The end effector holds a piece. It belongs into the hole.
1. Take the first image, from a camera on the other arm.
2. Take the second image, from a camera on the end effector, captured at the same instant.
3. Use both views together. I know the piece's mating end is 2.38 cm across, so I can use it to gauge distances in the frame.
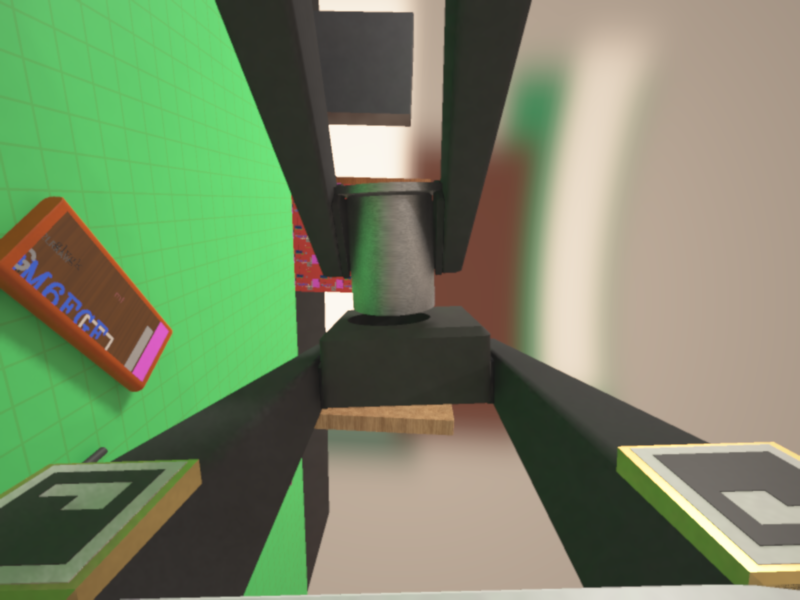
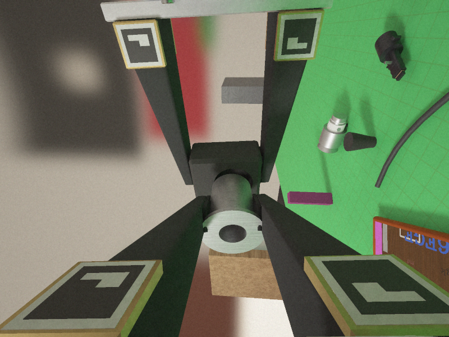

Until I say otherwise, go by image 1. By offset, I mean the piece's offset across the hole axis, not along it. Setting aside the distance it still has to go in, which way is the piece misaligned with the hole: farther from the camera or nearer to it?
Farther

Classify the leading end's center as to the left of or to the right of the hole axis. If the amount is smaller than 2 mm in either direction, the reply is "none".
none

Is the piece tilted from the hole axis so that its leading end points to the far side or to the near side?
Far side

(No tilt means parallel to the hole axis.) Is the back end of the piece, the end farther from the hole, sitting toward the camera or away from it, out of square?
Toward the camera
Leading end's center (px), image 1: [393, 305]
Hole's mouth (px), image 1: [389, 317]
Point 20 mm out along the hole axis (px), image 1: [386, 248]
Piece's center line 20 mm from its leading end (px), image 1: [391, 235]
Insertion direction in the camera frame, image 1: [0.04, 0.99, 0.13]
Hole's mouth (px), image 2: [233, 183]
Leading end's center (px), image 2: [231, 189]
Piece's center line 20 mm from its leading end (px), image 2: [232, 213]
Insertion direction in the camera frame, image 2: [0.00, -0.64, 0.77]
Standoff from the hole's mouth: 3.4 mm
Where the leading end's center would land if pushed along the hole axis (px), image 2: [231, 185]
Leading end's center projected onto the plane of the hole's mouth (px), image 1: [394, 316]
